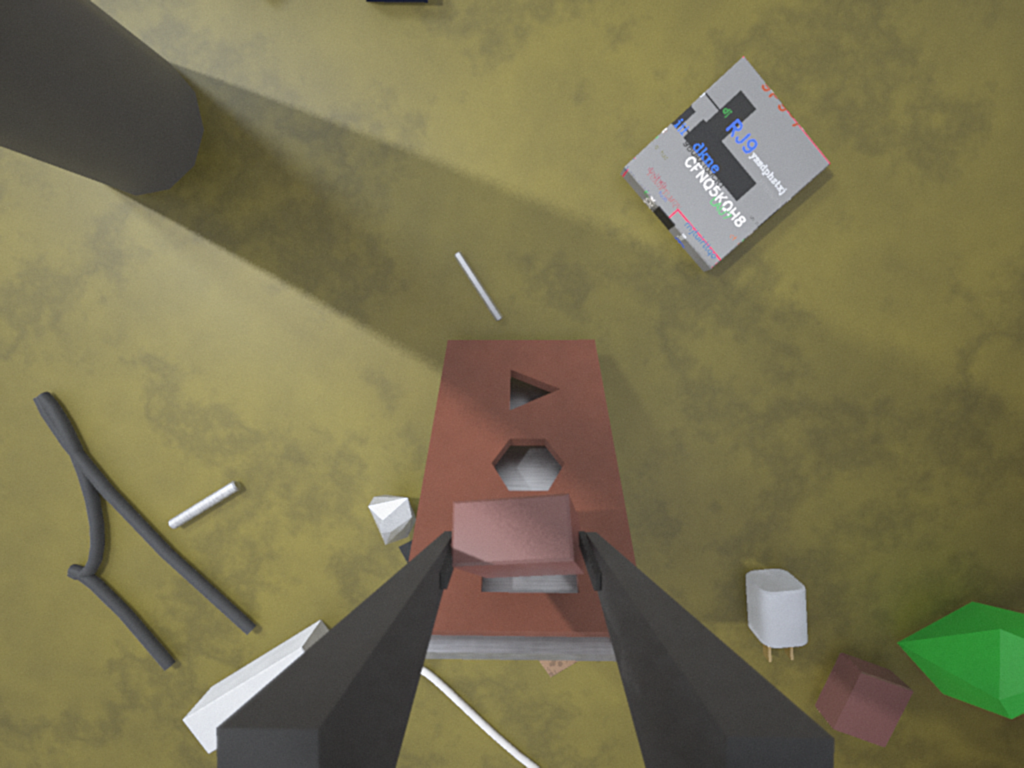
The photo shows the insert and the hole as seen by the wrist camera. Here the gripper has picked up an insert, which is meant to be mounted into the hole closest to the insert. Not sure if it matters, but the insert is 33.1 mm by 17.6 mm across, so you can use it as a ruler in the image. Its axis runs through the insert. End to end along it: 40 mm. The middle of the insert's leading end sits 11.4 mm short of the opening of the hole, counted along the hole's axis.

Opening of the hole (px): (529, 566)
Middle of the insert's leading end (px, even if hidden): (533, 549)
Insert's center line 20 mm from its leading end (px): (523, 540)
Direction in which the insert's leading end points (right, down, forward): [0.21, 0.44, 0.88]
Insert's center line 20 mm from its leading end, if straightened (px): (535, 519)
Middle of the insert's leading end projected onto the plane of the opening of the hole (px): (533, 563)
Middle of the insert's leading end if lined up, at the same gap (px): (530, 551)
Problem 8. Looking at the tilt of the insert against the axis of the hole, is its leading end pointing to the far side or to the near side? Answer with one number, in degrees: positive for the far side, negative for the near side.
19
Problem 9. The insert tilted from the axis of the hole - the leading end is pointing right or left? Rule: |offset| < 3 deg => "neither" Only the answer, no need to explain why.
Right
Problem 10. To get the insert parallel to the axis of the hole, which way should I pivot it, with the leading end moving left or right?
Left
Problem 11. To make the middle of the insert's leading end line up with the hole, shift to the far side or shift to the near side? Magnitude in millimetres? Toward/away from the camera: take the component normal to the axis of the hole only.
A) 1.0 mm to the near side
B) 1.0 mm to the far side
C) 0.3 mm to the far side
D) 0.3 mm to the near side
A
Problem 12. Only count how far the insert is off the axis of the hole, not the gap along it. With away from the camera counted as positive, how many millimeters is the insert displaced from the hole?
1.0 mm
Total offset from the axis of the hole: 1.6 mm
